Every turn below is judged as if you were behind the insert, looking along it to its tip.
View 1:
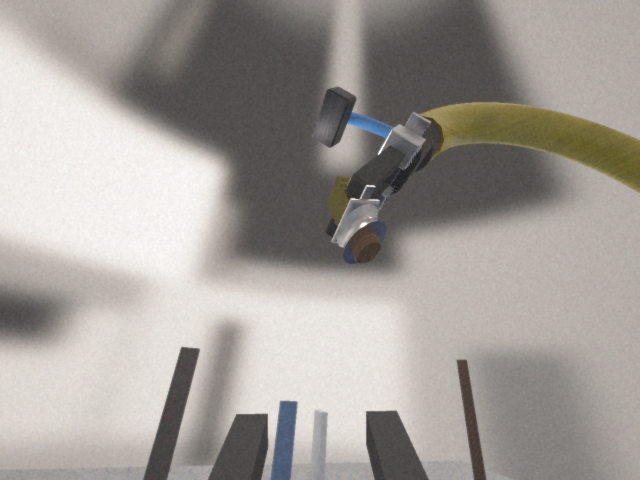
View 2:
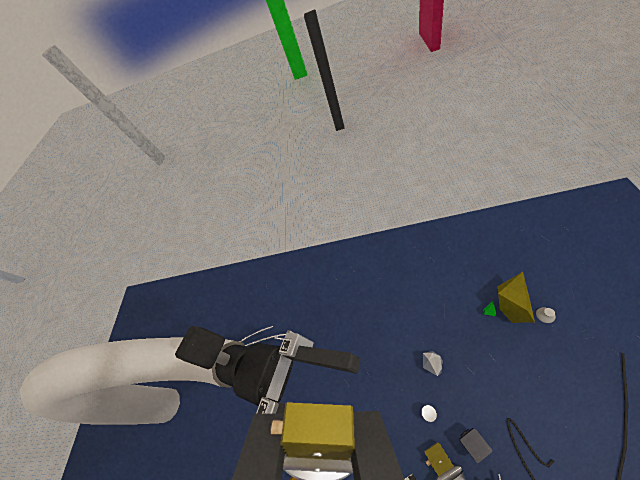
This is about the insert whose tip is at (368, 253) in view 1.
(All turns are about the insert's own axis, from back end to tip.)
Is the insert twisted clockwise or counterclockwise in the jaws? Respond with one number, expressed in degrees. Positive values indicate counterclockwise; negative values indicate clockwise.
-4
